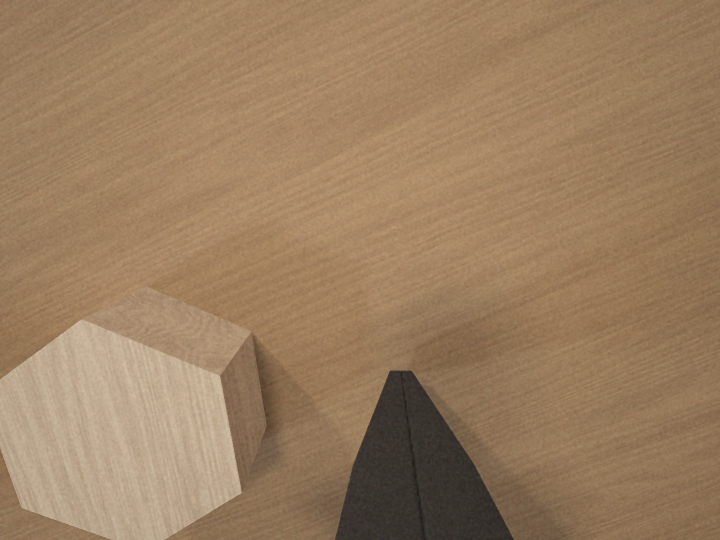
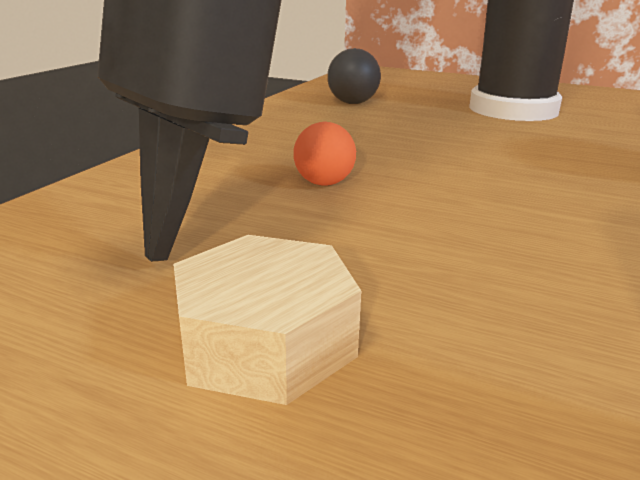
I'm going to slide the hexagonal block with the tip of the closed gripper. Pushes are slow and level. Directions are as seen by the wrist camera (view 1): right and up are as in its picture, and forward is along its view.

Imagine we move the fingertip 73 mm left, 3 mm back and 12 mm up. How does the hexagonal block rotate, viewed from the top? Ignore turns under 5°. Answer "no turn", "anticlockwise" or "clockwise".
anticlockwise
